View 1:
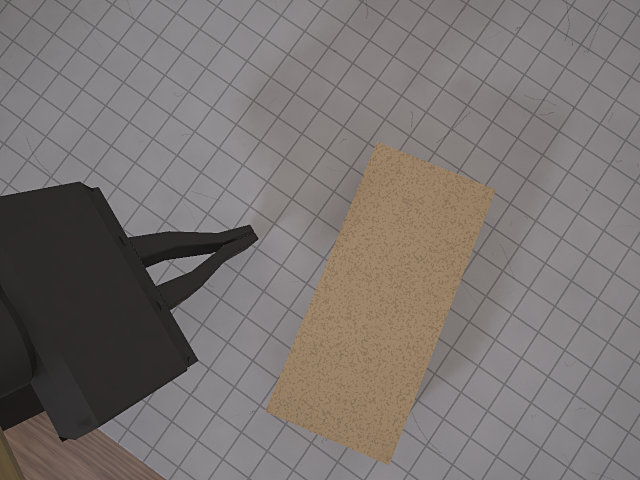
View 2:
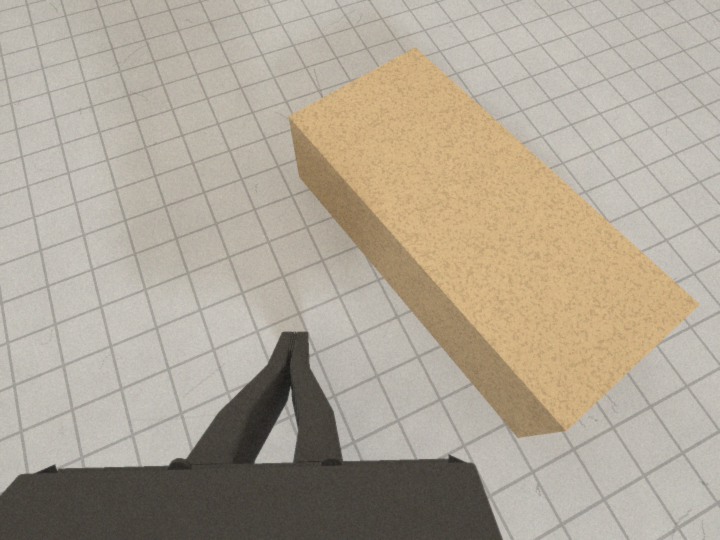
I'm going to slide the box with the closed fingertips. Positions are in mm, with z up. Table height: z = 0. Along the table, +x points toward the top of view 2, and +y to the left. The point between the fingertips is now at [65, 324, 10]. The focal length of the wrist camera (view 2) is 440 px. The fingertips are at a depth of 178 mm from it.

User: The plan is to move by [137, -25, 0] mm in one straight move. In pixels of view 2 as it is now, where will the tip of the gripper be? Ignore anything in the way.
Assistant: [357, 93]

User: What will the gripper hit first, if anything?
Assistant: The box

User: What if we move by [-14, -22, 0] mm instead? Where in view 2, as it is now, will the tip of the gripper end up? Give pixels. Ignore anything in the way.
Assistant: [350, 383]
